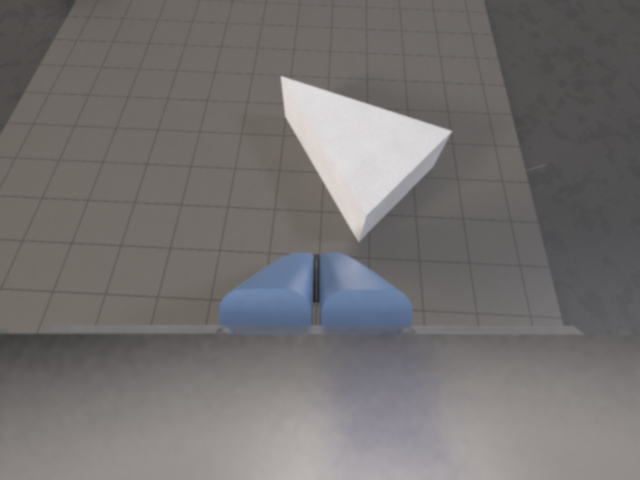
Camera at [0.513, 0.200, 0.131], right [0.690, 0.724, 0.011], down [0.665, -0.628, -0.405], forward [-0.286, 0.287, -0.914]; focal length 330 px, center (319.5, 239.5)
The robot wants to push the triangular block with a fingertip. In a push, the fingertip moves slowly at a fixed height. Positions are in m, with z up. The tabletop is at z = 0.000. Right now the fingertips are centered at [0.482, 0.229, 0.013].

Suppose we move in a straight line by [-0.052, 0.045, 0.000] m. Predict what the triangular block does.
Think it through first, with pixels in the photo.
The push goes from [316, 263] to [309, 124].
In the photo, it goes mostly up.
The center of mass is at [360, 155].
The push's line passes left of the center of mass.
Pushing up, left of the center of mass, turns it clockwise.
Answer: It slides, and turns clockwise by about 15° (seen from above).

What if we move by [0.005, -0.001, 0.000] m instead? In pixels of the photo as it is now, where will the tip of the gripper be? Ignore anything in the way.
[324, 274]

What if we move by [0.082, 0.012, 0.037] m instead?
[624, 431]

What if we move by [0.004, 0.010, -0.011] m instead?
[341, 262]

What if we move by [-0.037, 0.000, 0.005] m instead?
[251, 194]
